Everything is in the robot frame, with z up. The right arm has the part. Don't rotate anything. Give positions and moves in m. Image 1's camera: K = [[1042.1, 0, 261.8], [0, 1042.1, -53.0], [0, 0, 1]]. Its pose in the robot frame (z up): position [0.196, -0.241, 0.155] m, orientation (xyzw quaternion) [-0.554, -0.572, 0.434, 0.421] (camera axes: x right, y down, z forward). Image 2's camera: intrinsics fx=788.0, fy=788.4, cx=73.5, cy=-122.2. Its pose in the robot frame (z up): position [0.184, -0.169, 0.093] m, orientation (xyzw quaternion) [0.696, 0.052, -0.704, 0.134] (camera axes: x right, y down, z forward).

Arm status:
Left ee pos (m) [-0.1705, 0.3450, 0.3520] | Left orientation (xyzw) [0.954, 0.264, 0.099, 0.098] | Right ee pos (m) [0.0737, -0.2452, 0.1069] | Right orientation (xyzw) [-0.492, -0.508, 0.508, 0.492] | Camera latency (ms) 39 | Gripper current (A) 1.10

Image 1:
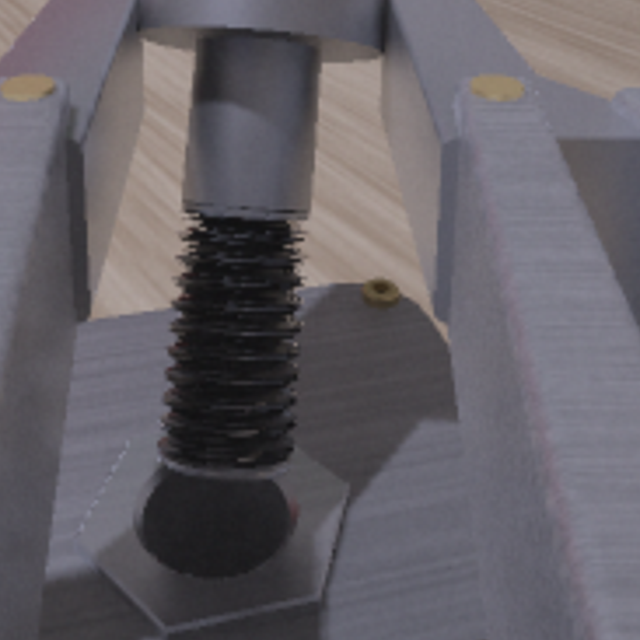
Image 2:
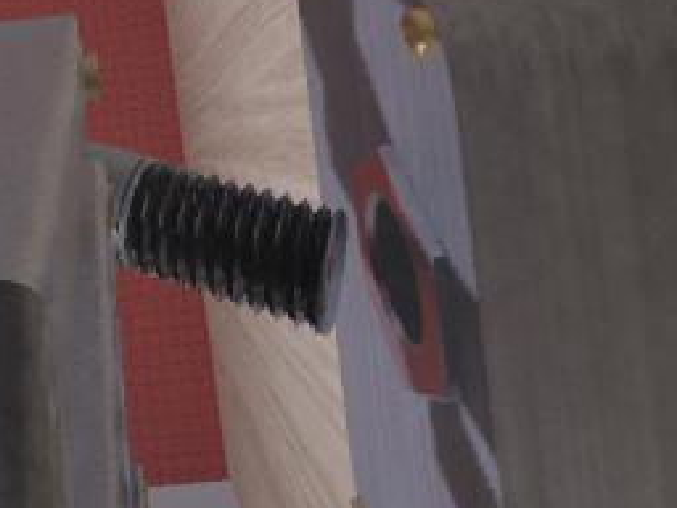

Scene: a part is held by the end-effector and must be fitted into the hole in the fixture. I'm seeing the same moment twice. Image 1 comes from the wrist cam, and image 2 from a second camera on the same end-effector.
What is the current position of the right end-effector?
[0.0737, -0.2452, 0.1069]

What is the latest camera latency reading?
39 ms

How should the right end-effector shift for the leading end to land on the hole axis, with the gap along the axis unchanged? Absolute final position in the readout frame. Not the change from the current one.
[0.0730, -0.2463, 0.1069]
